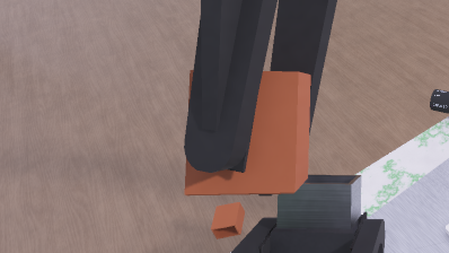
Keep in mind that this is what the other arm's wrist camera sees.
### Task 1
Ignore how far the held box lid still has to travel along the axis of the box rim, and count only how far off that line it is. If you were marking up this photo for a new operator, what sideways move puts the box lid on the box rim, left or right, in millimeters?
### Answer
Right, 15.4 mm

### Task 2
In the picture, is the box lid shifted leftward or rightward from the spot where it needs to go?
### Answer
It's shifted leftward.

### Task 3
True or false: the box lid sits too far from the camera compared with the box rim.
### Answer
False

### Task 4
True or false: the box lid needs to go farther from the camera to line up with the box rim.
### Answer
True

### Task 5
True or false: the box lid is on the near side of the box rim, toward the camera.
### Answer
True
